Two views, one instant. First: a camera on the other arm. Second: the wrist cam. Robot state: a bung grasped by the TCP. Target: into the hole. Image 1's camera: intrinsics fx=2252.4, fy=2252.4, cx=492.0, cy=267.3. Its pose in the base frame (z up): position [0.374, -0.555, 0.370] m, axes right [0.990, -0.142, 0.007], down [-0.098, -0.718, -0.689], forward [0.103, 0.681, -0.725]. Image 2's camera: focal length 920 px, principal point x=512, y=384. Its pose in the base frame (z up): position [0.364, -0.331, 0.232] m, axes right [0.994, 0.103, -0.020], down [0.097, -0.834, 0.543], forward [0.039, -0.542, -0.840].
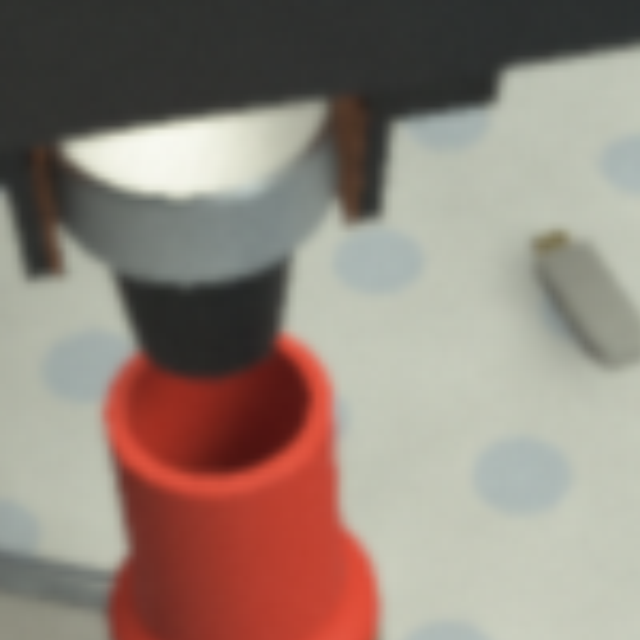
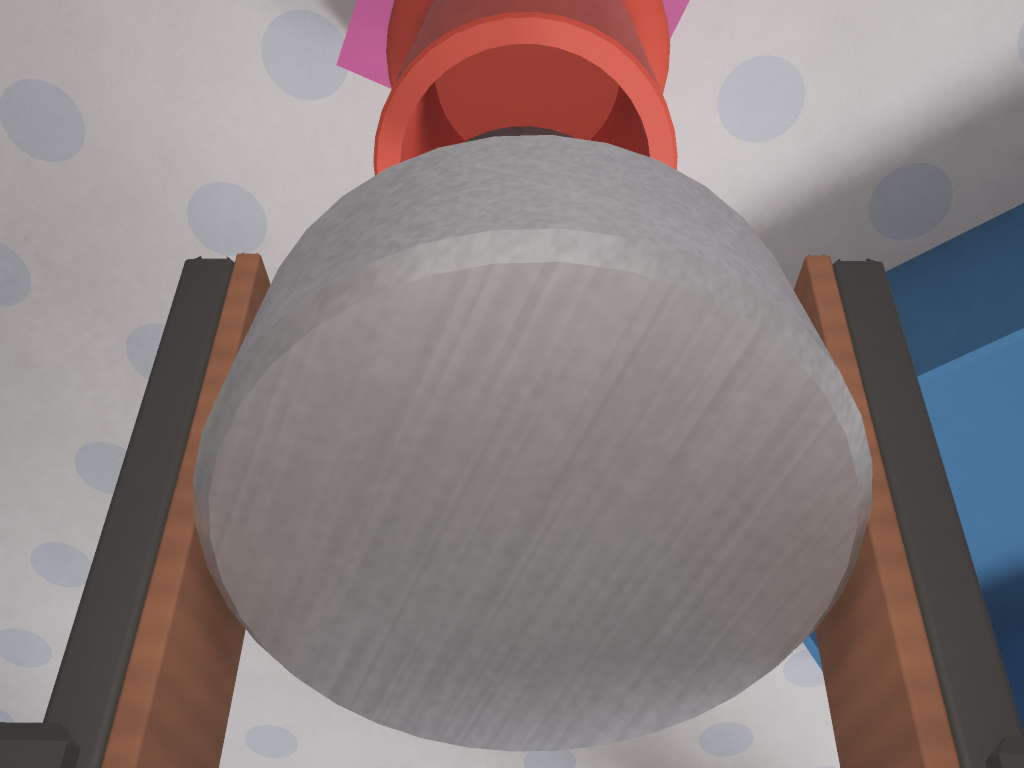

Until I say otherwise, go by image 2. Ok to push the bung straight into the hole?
Yes. It's lined up and straight, so guide it straight in.
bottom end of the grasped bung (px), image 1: x=208, y=324
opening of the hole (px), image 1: x=218, y=402
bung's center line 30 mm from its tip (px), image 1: x=192, y=149
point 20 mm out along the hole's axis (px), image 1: x=205, y=298
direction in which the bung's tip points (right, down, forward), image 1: [-0.03, 0.69, 0.72]
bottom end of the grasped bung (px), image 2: x=522, y=237
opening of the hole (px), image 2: x=524, y=173
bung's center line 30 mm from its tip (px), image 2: x=529, y=452
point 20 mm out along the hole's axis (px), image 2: x=522, y=261
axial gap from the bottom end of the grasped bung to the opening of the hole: 15.3 mm
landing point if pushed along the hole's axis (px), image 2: x=524, y=173
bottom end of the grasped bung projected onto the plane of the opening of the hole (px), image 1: x=218, y=402
